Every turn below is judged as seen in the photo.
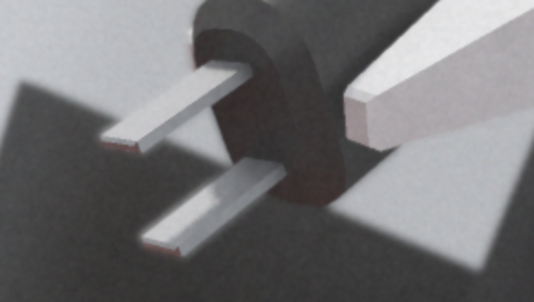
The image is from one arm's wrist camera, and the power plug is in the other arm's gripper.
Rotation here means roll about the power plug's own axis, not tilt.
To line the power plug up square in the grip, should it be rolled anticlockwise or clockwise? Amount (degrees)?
clockwise, 12.8 degrees
